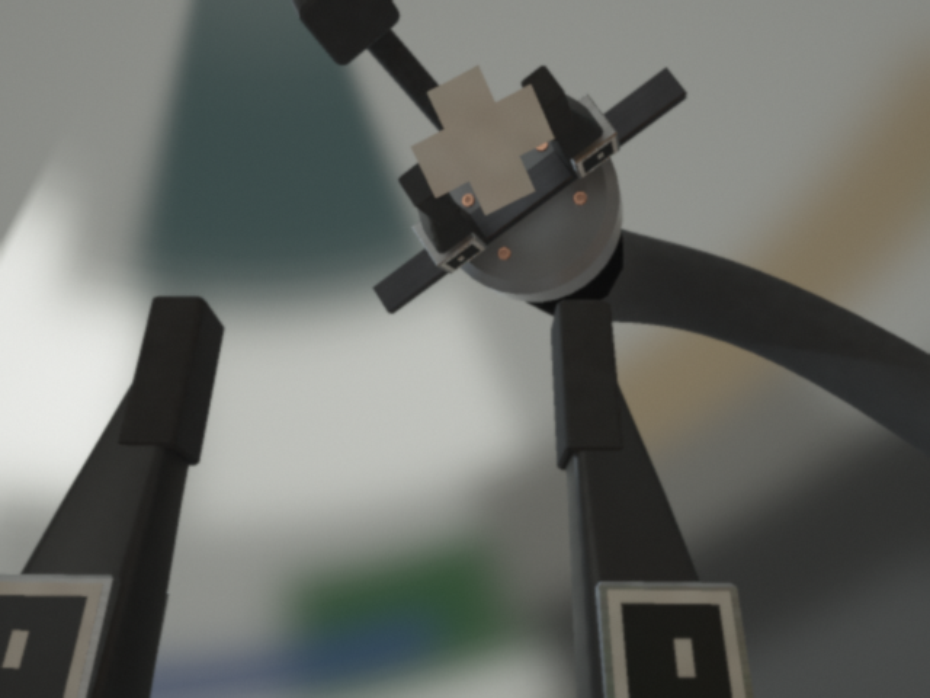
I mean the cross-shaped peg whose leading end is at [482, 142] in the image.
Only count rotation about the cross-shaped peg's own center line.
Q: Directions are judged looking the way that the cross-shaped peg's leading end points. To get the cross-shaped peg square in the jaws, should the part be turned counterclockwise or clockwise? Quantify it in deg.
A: Clockwise, 10.5°
